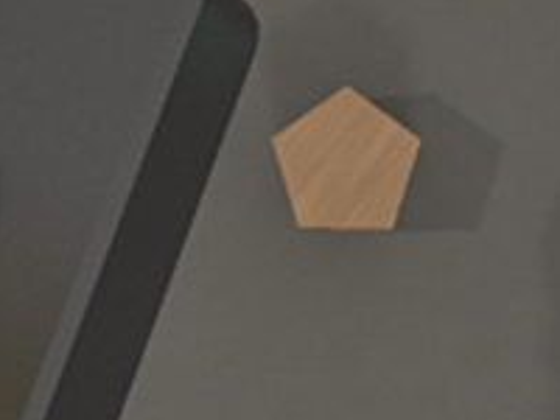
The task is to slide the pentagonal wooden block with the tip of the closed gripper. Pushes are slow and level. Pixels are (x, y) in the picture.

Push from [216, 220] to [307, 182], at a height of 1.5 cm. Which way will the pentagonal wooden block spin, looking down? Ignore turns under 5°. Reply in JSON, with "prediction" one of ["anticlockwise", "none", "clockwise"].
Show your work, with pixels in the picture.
In the picture, it goes mostly right.
The center of mass is at [346, 168].
The push's line passes through the center of mass.
Pushing right, through the center of mass, slides it with almost no turn.
Answer: {"prediction": "none"}
